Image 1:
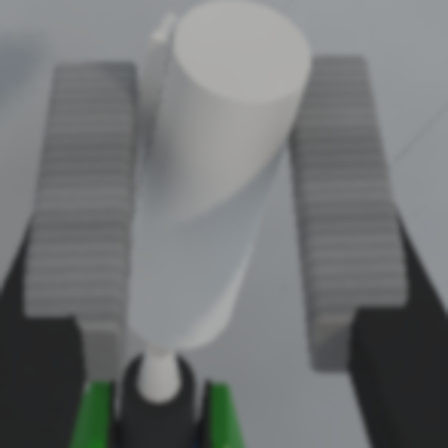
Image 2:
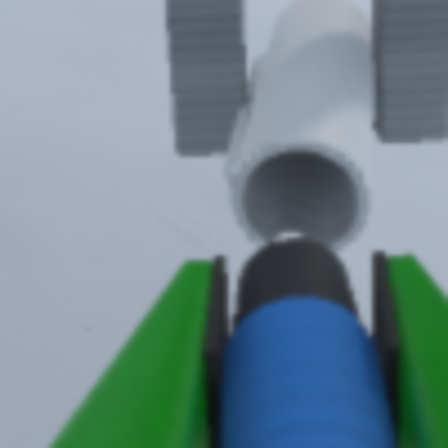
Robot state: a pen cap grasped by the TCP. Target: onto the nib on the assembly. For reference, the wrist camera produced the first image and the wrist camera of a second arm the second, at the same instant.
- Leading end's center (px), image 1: (174, 297)
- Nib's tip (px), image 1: (160, 346)
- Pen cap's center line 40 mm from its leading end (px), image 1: (228, 99)
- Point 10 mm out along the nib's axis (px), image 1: (162, 301)
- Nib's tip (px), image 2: (289, 247)
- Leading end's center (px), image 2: (300, 202)
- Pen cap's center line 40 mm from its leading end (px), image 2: (319, 65)
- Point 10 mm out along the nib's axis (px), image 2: (285, 206)
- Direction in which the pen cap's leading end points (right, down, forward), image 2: [-0.06, 0.47, -0.88]
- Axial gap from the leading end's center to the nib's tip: 11 mm
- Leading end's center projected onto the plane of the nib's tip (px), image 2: (305, 247)
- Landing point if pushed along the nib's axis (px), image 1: (171, 346)
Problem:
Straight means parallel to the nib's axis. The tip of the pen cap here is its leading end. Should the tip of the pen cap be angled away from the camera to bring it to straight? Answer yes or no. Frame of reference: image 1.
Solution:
no
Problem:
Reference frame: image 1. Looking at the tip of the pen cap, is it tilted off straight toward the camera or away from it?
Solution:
Away
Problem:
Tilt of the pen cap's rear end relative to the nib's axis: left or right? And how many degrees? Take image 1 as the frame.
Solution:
Right, 7.1 deg
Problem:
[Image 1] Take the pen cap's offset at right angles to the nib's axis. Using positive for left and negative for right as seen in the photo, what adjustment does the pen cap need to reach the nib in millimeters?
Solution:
+2 mm
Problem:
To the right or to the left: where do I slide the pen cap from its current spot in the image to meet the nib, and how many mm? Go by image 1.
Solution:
To the left, 2 mm
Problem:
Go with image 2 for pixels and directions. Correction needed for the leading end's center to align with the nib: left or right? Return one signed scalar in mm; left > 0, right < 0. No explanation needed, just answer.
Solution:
+2
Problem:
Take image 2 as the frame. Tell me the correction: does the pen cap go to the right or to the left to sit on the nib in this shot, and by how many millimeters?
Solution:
To the left, 2 millimeters
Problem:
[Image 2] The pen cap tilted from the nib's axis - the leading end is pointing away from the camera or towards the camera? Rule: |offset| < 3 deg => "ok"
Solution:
Away
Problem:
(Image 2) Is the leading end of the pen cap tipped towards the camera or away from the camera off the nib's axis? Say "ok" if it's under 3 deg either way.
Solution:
Away
